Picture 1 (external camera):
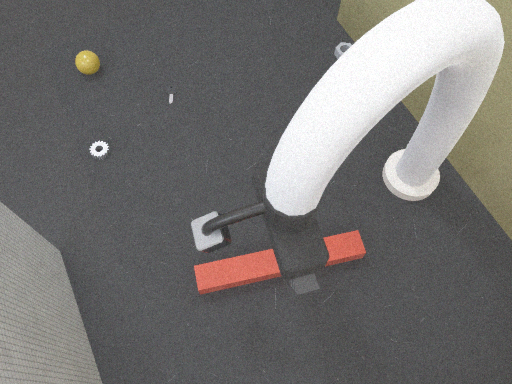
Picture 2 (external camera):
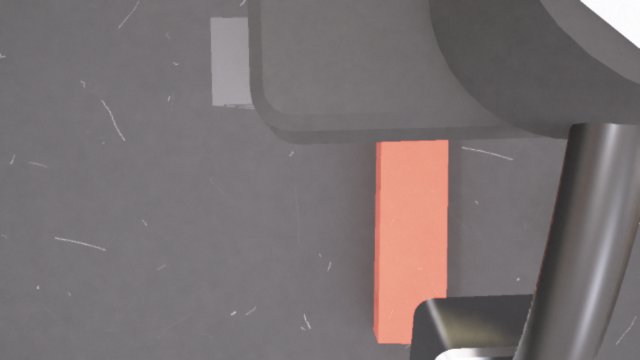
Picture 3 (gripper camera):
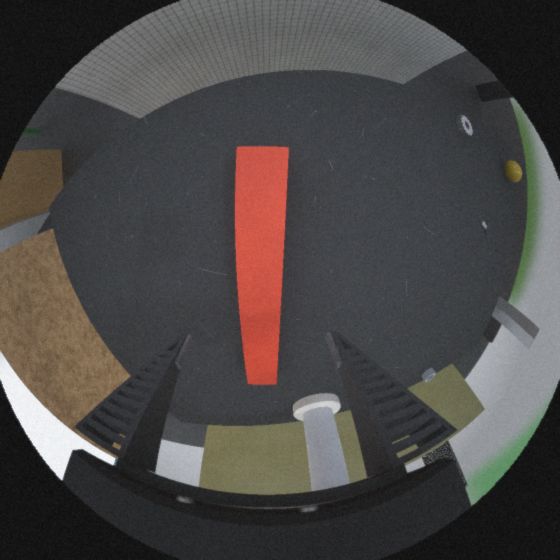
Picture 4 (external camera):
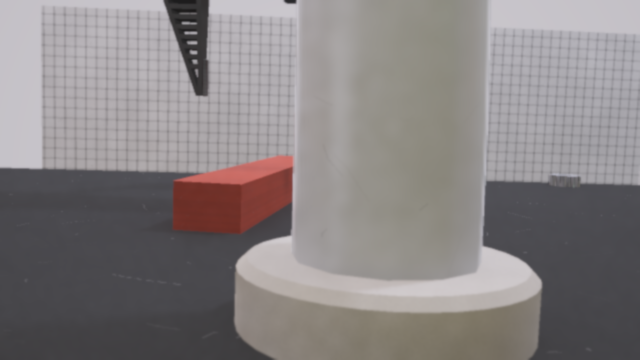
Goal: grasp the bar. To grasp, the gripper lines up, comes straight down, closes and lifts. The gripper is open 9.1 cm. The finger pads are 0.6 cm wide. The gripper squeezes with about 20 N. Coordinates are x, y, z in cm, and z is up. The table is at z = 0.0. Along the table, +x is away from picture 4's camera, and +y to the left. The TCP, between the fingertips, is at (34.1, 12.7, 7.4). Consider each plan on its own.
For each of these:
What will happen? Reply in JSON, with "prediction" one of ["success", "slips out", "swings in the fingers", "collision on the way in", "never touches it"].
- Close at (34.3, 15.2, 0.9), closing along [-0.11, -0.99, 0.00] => {"prediction": "success"}
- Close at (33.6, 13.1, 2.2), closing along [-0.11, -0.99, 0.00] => {"prediction": "success"}
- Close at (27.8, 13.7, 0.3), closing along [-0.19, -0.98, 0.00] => {"prediction": "success"}
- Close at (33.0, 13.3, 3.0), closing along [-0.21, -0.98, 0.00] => {"prediction": "never touches it"}
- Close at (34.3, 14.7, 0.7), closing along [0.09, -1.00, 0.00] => {"prediction": "success"}
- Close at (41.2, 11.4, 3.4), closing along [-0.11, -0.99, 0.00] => {"prediction": "never touches it"}
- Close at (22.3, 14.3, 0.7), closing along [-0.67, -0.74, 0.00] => {"prediction": "swings in the fingers"}
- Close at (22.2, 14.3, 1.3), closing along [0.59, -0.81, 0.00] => {"prediction": "slips out"}
